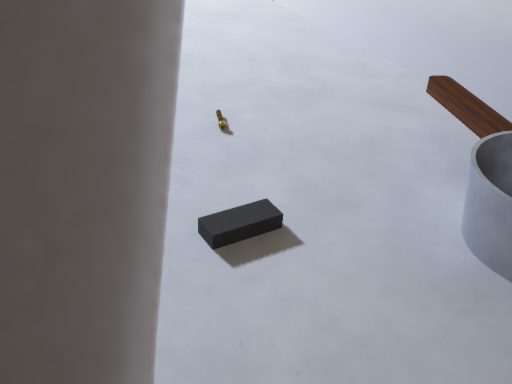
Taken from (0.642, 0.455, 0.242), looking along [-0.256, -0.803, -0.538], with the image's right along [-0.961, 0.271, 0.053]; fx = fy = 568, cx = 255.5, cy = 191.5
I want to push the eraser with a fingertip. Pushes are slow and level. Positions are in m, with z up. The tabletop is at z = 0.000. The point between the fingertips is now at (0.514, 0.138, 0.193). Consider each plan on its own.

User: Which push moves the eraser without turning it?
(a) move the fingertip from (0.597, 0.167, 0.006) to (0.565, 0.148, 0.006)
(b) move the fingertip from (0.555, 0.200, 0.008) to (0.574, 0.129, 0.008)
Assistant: (a)

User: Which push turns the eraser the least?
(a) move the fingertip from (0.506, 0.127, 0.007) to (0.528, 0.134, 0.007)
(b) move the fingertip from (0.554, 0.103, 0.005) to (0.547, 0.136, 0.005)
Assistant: (a)

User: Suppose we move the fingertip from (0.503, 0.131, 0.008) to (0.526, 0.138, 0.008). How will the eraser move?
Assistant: It slides along with almost no turn.
